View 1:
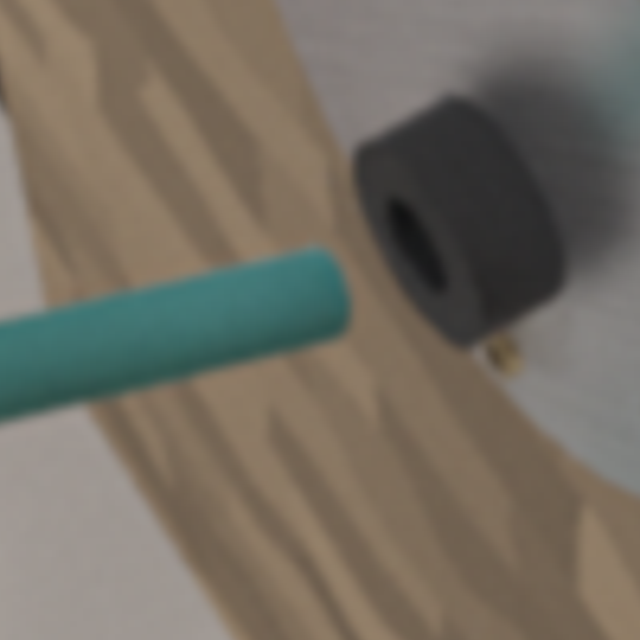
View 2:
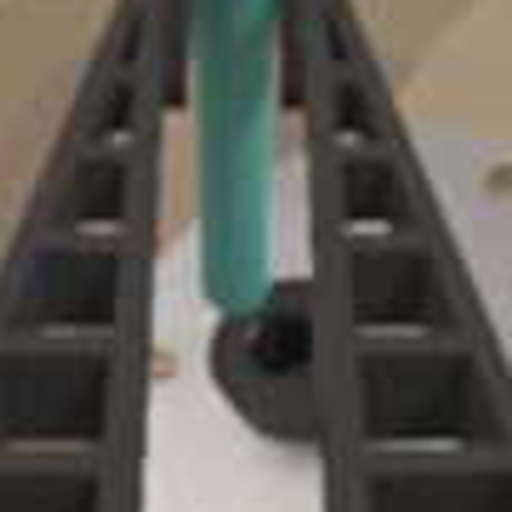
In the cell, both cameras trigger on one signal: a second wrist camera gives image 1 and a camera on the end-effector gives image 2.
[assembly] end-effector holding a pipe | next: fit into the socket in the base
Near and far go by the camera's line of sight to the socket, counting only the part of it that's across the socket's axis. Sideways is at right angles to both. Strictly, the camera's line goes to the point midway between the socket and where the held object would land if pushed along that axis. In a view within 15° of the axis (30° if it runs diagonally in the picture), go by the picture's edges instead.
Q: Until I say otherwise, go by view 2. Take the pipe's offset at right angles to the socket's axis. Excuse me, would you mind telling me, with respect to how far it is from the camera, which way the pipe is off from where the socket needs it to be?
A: Too far from the camera
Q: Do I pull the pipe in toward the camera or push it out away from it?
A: Pull it in toward the camera, 6.7 mm.
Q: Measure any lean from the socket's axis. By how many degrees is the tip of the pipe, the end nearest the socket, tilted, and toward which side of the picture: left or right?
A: 16° to the left
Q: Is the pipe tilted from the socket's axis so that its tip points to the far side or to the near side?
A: Far side
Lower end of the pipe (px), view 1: [325, 294]
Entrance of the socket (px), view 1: [415, 246]
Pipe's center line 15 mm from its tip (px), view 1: [181, 329]
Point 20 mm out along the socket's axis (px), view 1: [224, 355]
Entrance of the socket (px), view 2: [280, 343]
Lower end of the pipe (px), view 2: [233, 286]
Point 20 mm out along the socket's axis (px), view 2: [229, 265]
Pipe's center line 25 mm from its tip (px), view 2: [233, 181]
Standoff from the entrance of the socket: 7.5 mm
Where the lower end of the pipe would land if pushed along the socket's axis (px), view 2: [252, 314]
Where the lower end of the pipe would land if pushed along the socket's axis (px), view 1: [393, 254]
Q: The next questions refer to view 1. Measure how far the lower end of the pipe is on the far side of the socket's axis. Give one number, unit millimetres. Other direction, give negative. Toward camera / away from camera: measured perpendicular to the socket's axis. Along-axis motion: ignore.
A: 6.7
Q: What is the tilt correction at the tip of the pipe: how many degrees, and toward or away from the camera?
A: 14° toward the camera
